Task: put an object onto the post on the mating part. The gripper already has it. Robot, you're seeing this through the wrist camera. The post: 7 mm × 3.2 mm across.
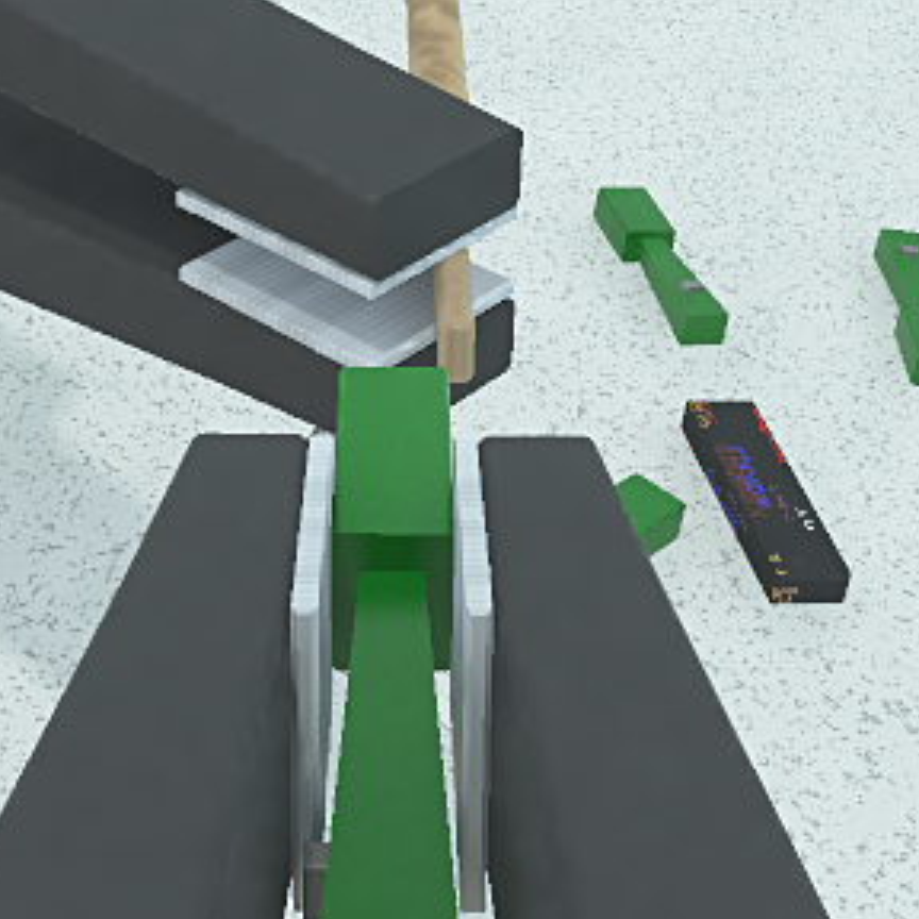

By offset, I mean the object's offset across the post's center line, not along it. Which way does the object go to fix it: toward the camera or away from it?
Away from the camera, 6 mm.

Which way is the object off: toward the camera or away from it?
Toward the camera, 6 mm.

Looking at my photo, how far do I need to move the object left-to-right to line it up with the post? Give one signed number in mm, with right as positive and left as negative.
+6 mm

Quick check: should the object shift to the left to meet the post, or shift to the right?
It should shift to the right.
